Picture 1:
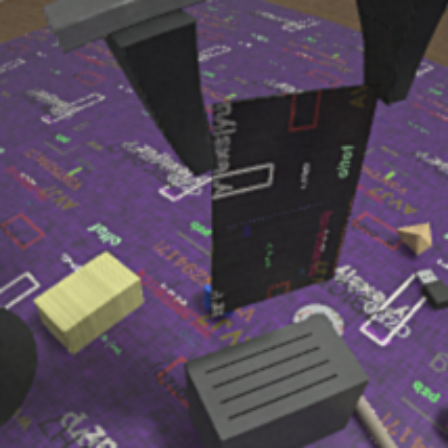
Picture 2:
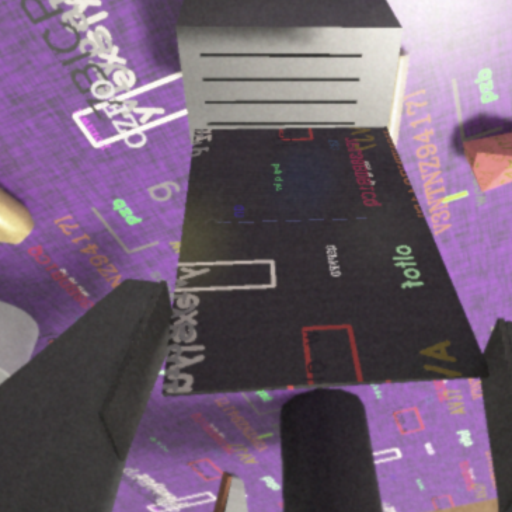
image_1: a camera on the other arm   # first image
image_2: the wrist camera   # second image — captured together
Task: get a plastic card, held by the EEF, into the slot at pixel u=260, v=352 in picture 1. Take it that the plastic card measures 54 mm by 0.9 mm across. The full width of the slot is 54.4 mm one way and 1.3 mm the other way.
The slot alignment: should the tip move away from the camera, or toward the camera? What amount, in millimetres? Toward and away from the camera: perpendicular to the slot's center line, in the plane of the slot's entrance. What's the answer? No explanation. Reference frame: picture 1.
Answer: away, 2.5 mm

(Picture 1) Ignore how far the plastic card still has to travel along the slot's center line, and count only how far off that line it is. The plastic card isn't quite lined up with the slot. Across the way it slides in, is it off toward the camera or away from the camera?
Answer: toward

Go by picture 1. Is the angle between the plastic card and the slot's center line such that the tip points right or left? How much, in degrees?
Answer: left, 1°

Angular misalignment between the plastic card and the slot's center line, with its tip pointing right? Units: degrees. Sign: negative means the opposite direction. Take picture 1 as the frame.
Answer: -1

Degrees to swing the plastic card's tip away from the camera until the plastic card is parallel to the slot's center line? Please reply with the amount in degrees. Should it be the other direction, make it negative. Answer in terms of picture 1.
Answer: 1

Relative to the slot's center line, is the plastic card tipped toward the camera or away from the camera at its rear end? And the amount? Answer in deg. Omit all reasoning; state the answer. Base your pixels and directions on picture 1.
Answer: away, 1°

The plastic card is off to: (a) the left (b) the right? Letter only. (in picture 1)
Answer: b

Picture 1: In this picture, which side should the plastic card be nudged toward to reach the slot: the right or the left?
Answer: It should be nudged toward the left.
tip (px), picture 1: (275, 296)
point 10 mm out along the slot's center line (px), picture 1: (261, 340)
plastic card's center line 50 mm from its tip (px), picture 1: (290, 192)
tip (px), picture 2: (292, 129)
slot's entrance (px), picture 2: (281, 55)
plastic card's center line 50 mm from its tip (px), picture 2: (309, 243)
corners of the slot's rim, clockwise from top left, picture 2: (202, 52), (359, 53), (358, 57), (203, 56)
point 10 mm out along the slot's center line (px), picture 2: (283, 67)
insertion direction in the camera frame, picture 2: [-0.07, -0.69, 0.72]
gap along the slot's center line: 43.0 mm
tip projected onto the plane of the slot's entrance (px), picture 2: (285, 66)
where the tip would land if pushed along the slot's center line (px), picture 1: (266, 358)
